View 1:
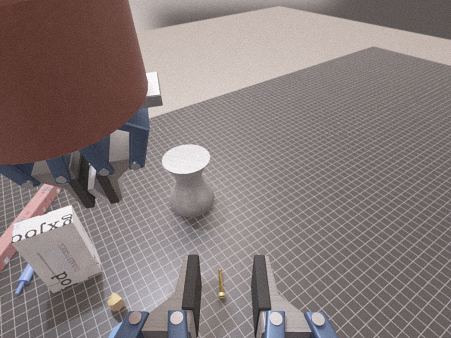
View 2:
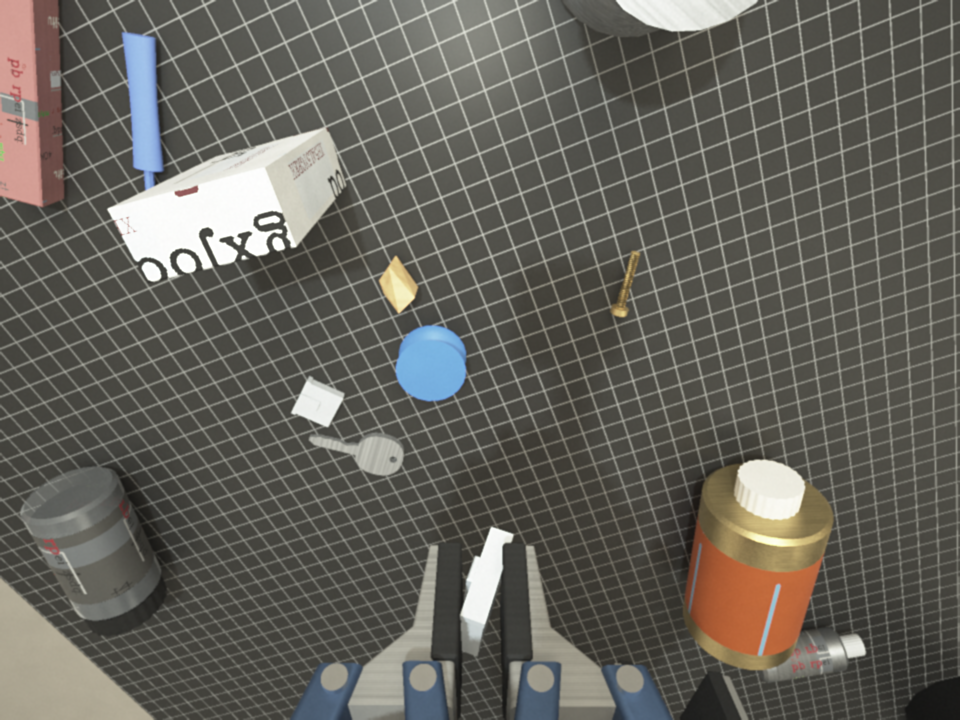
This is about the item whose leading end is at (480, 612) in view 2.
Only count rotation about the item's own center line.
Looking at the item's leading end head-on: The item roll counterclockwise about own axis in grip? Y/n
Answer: Yes

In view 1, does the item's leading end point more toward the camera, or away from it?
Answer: Toward
